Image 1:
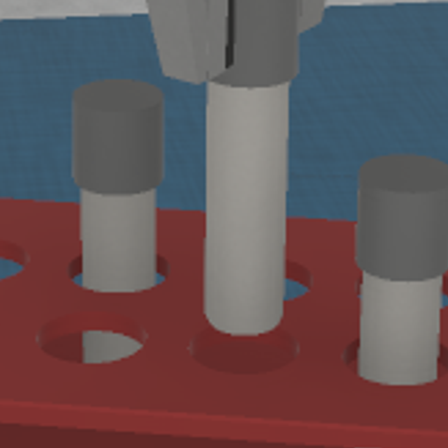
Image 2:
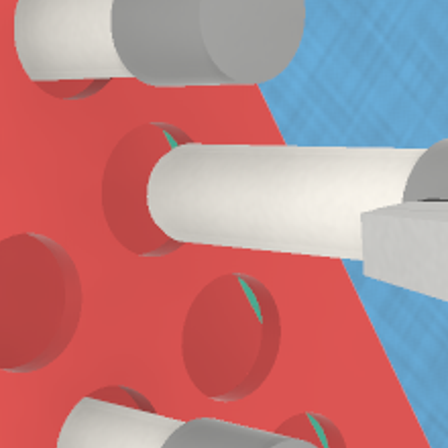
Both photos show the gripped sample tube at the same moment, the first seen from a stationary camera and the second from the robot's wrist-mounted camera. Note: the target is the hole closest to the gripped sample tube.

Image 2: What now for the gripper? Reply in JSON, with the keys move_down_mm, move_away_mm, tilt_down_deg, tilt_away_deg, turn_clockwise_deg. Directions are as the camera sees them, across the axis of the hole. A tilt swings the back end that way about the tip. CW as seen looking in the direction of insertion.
{"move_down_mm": -0.1, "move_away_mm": 0.0, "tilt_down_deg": 0, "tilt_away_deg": 0, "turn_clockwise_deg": 0}
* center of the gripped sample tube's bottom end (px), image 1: (243, 318)
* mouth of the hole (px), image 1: (244, 347)
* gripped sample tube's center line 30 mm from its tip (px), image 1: (248, 78)
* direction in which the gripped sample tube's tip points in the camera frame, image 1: [-0.03, 0.93, 0.38]
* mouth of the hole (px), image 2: (155, 189)
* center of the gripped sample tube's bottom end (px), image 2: (181, 192)
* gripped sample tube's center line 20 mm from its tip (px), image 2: (343, 202)
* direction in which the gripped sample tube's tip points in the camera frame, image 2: [-0.47, -0.09, 0.88]
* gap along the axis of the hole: 4 mm
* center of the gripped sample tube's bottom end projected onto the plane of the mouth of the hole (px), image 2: (155, 190)
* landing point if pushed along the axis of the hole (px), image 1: (243, 347)
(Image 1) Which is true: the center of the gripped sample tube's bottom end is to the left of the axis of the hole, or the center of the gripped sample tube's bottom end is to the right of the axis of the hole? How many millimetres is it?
0 mm
